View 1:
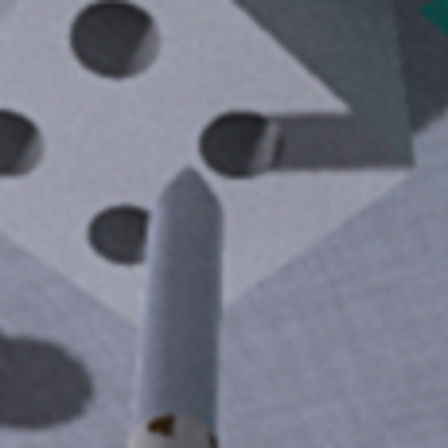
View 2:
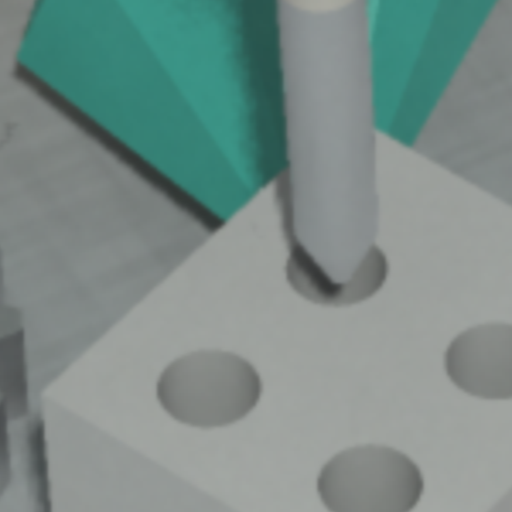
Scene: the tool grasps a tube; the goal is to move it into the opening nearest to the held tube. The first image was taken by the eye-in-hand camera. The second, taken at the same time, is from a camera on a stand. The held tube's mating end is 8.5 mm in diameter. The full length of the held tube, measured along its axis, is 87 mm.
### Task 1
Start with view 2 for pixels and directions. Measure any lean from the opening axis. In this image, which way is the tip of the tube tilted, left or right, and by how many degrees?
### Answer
Right, 2 degrees

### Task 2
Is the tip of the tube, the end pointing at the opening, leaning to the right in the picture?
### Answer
Yes

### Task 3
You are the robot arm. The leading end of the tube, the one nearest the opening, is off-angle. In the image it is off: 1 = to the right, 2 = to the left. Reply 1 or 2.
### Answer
1

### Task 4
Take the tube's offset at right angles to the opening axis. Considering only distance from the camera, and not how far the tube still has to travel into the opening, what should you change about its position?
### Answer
Move it farther from the camera

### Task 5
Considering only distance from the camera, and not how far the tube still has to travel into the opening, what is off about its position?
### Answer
It is too close to the camera
